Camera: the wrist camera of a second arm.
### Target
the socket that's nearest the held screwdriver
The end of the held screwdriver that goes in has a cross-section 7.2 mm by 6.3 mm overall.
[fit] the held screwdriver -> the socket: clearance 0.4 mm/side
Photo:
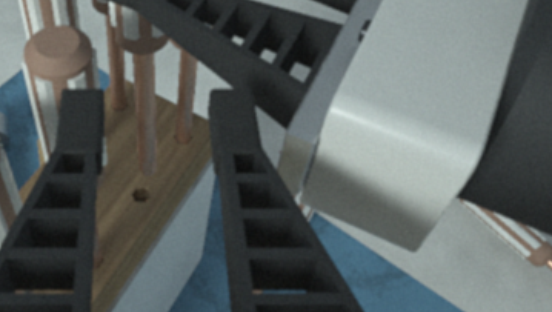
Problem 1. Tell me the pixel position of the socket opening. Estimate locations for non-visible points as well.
(140, 194)
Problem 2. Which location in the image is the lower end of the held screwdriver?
(148, 169)
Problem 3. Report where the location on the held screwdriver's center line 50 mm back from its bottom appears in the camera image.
(144, 89)
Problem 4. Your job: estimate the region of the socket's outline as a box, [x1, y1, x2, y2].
[132, 187, 149, 202]
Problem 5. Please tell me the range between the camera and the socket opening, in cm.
27.8 cm
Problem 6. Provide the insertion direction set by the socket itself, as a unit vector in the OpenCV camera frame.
[0.01, 0.58, 0.81]
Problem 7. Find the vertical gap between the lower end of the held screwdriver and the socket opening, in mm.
21 mm
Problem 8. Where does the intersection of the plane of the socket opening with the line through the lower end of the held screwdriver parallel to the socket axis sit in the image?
(148, 195)
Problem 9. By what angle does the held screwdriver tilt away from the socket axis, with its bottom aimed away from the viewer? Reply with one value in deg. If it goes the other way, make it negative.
-2
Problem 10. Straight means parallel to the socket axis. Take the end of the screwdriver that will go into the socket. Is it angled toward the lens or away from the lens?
Toward the lens
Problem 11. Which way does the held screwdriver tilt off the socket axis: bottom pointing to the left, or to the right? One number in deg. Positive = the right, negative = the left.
1
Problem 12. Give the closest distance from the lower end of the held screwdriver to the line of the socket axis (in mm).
3 mm
